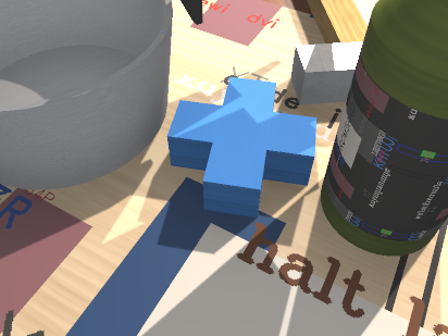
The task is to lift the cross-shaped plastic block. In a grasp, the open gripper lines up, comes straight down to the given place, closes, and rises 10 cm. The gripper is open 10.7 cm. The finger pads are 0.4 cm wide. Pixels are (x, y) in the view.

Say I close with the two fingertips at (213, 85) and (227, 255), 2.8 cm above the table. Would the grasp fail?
Yes.
